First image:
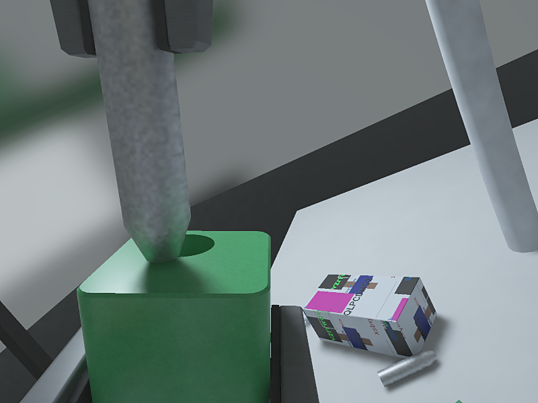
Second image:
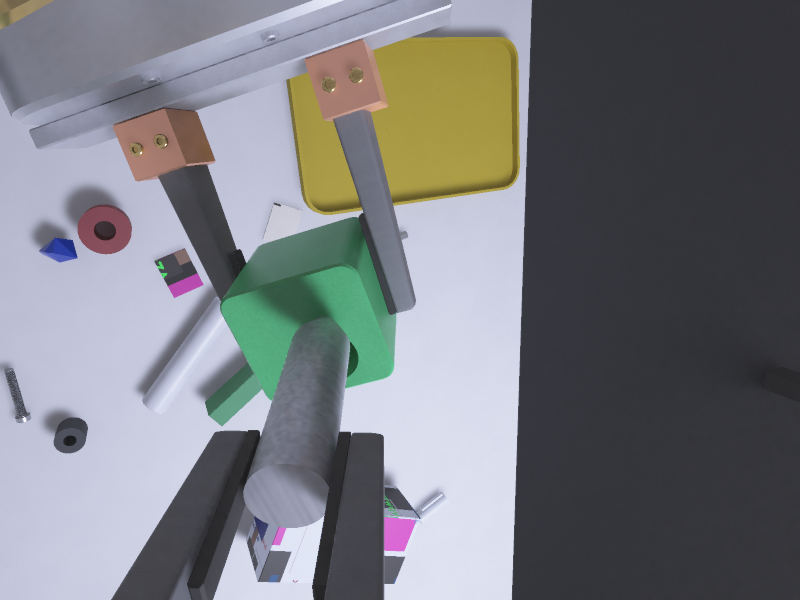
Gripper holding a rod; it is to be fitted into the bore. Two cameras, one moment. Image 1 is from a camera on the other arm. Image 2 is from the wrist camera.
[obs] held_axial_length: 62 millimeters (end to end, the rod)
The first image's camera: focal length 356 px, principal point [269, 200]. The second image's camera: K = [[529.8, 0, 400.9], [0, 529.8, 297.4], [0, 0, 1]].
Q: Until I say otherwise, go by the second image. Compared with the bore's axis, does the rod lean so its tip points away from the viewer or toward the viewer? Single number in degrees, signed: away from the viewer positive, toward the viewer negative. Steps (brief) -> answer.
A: Tip at [324, 329]
50 mm back along its center line: [297, 451]
If it were straight, that would be at [288, 457]
The difference has a component of 7.6 px toward the viewer
At about 3.69 px/mm, that's 7.6 / 3.69 = 2.1 mm
Its back end leans asin(2.1 / 50) = 2° that way, so its tip points away from the viewer
Final answer: +2

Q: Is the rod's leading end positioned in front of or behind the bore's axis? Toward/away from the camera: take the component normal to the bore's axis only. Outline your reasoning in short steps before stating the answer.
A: The second image: tip at [324, 329], bore at [329, 357]
The first image: tip at [163, 255], bore at [183, 244]
Let g be the gap along the axis, d the offset away from the second image's camera, and s the offset to the right in the second image
s ≈ -3.4 mm
In the second image it looks -7.6 mm out along the axis: 0.58 g + 0.82 d + 0.02 s = -7.6
In the first image it looks -2.3 mm out along the axis: 0.93 g + 0.24 d + 0.27 s = -2.3
Solving: g = 1.1 mm, d = -10.0 mm
Final answer: In front

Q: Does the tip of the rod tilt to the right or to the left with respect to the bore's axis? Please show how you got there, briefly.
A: Tip at [324, 329]
50 mm back along its center line: [297, 451]
If it were straight, that would be at [288, 457]
The difference has a component of 7.0 px to the right
At about 5.03 px/mm, that's 7.0 / 5.03 = 1.4 mm
Its back end leans asin(1.4 / 50) = 2° that way, so its tip points to the left
Final answer: Left

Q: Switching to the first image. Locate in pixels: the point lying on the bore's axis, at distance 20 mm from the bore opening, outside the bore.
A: [179, 174]

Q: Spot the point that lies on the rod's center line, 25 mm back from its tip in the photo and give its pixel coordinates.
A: [149, 156]

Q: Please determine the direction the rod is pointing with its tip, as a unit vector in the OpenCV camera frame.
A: [0.04, 0.96, 0.27]

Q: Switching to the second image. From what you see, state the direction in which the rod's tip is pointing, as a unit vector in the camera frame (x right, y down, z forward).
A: [-0.02, -0.44, 0.90]

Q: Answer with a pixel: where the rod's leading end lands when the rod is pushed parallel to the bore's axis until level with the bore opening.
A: [325, 327]

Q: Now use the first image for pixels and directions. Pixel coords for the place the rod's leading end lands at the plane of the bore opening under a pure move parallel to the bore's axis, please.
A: [163, 259]

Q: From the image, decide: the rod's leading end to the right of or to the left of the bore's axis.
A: Left
